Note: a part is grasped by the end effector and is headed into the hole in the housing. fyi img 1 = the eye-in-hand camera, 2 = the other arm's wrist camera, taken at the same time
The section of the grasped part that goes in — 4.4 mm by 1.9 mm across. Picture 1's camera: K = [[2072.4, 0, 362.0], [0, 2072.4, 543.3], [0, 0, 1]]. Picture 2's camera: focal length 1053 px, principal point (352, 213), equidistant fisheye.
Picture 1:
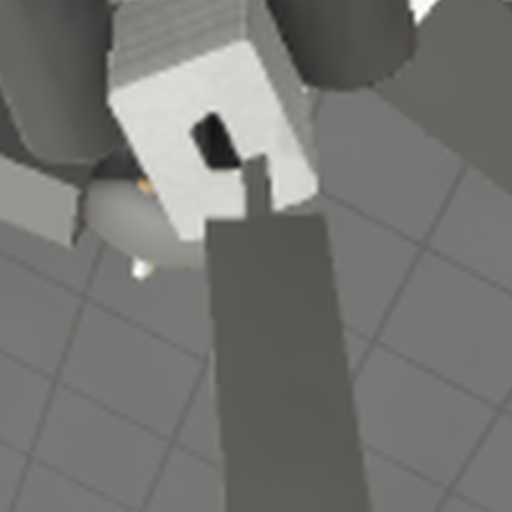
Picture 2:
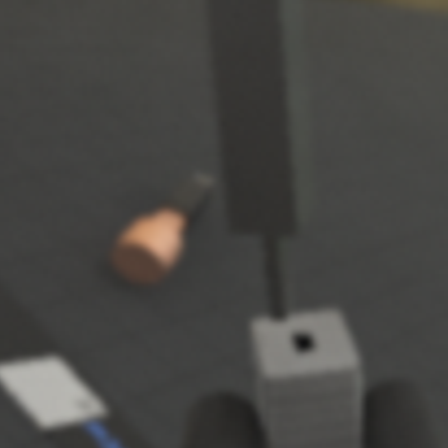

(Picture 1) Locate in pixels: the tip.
(254, 179)
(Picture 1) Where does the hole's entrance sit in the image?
(215, 144)
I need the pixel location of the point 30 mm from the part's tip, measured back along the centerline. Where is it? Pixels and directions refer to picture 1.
(284, 436)
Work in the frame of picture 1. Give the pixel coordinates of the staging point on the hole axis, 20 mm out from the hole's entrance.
(218, 296)
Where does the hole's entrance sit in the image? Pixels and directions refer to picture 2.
(303, 342)
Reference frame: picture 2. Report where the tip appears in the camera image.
(282, 314)
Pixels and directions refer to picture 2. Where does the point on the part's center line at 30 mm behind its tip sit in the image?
(261, 74)
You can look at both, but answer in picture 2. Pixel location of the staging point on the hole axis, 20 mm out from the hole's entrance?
(295, 189)
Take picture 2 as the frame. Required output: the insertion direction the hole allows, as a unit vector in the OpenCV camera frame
[0.03, 0.91, 0.41]
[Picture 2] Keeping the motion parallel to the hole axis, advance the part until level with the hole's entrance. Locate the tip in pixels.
(283, 335)
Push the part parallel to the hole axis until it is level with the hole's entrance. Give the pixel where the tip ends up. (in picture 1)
(253, 158)
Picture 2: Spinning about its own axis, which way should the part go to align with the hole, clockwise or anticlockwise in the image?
It should go anticlockwise.
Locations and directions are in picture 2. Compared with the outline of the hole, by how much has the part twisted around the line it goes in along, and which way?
Clockwise, 21°.
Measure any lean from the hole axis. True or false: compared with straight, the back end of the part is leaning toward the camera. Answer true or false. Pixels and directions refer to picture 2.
false
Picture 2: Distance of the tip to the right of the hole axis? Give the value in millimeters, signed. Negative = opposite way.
-2
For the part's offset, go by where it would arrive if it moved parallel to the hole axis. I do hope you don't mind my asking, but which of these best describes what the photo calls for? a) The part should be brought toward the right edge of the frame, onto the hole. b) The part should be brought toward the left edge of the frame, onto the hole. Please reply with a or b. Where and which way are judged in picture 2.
a
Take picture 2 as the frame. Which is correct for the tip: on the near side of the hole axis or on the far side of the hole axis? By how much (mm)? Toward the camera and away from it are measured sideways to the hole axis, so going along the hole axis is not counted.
Far side, 2 mm
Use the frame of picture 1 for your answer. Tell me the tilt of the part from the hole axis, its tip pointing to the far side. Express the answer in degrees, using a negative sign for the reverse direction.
-1
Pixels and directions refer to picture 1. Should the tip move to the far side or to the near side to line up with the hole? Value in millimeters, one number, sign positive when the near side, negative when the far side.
1
